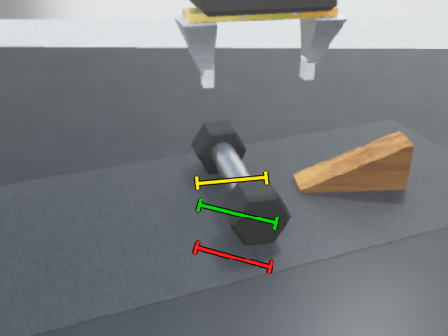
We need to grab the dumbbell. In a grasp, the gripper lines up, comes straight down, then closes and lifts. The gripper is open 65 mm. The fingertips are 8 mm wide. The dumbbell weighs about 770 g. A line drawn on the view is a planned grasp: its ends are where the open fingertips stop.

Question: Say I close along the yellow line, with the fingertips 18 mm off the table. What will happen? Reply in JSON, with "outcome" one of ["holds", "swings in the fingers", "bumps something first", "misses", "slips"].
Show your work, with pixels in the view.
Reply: Open fingertips: (197, 183) and (266, 177)
Way in: clear.
The fingers overlap it by 17 mm from their tips.
Width at the pads: 23 mm
Once gripped, the pads press on it head-on.
Weight: about 770 g
Center of mass: (235, 175), 1 mm horizontally from the middle of where it's gripped
The pads can hold that.
Answer: {"outcome": "holds"}
